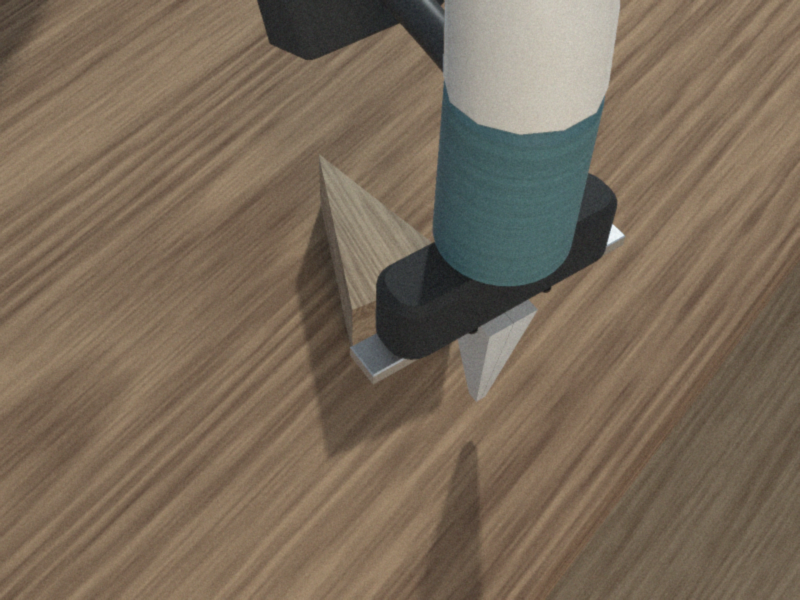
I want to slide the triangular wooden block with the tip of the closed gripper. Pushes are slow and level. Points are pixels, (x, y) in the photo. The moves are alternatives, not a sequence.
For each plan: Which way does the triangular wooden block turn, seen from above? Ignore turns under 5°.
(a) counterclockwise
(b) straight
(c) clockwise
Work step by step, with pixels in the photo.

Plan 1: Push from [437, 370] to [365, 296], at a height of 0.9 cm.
Center of mass: [375, 265]
Looking along the push, its line passes 1.1 cm left of the center of mass.
Pushing on the left turns it clockwise.
Answer: c

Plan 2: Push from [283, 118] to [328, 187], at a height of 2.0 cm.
Center of mass: [375, 265]
Looking along the push, its line passes 0.1 cm left of the center of mass.
That leaves almost no lever to turn it.
Answer: b
